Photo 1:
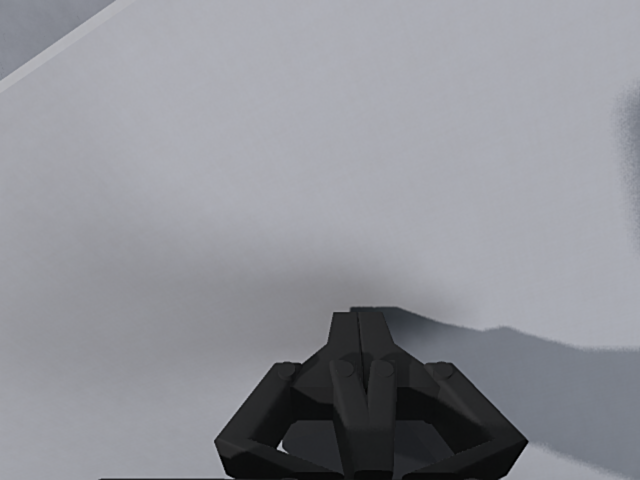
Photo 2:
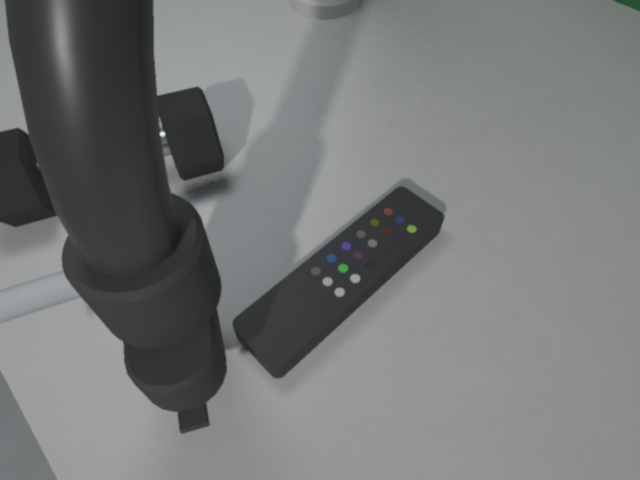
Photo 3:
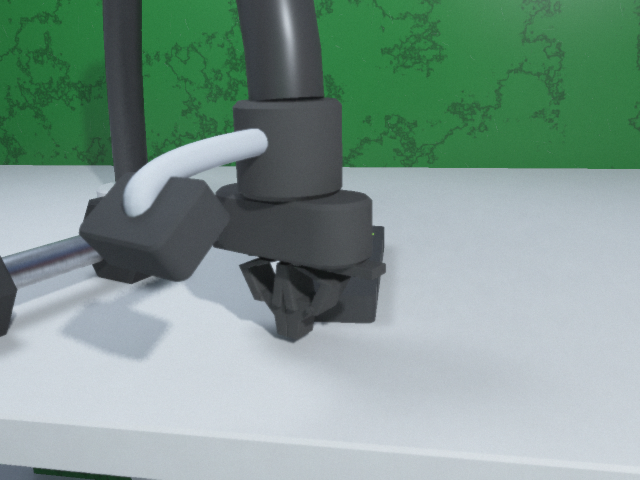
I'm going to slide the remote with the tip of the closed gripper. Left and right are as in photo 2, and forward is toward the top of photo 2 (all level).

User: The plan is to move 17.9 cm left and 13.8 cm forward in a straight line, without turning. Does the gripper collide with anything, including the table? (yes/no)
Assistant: yes
